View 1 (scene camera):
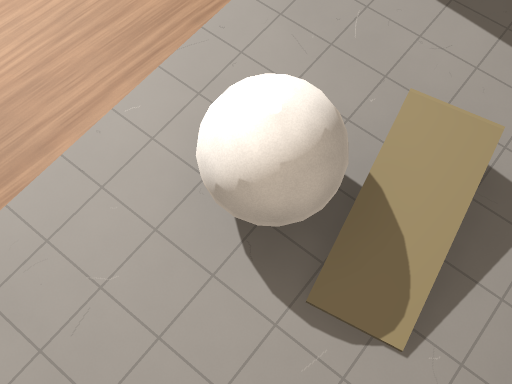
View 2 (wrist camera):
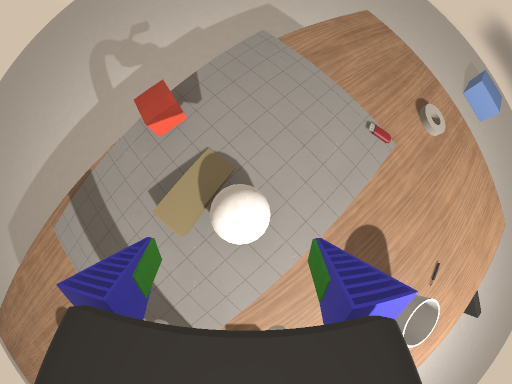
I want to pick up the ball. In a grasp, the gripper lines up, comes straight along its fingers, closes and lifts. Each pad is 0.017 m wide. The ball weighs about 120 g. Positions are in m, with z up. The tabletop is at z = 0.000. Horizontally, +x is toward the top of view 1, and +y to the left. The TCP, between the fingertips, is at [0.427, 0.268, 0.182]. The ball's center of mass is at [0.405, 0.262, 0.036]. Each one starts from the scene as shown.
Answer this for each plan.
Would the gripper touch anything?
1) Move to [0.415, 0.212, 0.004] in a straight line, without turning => Yes
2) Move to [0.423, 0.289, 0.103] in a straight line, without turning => No
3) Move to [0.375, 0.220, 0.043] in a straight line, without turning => Yes
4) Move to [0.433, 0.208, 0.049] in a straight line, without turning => Yes
